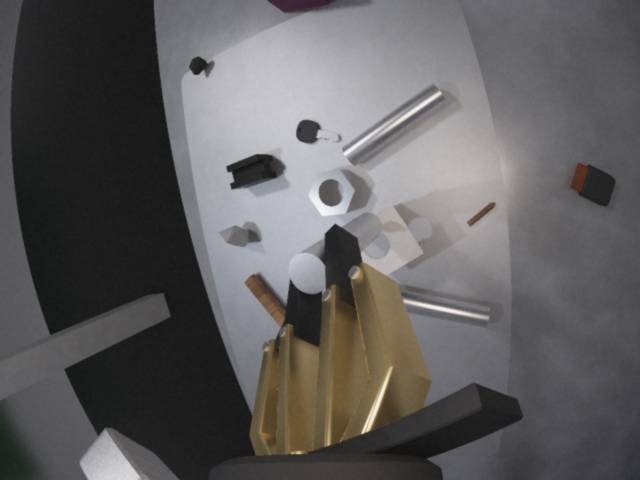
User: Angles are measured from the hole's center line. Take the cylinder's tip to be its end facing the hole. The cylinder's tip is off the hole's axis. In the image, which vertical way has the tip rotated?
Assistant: Up

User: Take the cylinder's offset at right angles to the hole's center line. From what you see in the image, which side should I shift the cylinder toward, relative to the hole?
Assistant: The right

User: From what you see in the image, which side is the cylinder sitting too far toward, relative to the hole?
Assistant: The left

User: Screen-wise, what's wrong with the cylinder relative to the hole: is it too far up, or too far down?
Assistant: It's too far up on the screen.

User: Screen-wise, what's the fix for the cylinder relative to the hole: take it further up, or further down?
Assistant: Take it further down on the screen.
